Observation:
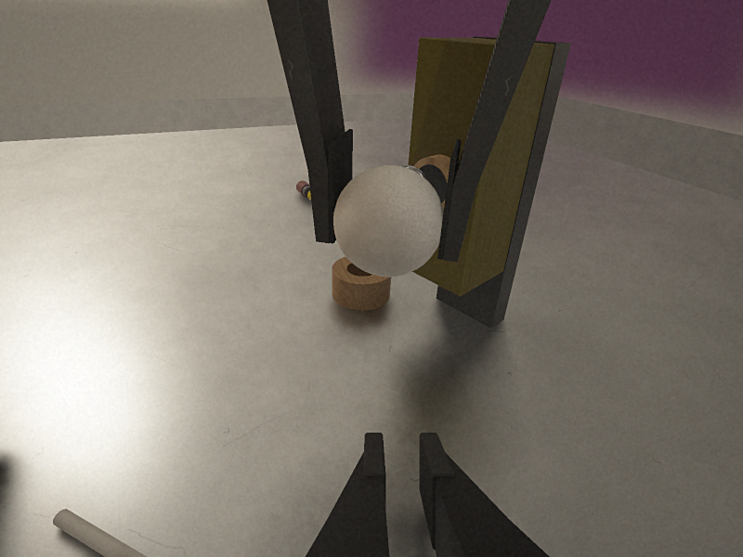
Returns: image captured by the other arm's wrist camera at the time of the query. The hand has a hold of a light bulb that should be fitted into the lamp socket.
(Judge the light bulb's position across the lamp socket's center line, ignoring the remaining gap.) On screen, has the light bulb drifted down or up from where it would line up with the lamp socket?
Up
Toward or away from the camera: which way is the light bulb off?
Away from the camera
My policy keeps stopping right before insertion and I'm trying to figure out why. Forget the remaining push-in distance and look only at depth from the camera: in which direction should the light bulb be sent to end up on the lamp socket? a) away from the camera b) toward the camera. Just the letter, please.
b
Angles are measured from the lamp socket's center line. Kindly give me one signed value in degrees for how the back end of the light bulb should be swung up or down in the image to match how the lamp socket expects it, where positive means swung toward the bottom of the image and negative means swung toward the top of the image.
-15.4°
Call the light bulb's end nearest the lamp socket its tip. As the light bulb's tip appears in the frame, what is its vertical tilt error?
Tip tilted up
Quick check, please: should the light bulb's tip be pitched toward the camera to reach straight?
Yes
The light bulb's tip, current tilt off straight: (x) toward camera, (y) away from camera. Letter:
y
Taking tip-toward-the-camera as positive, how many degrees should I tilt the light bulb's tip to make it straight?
29.5 degrees
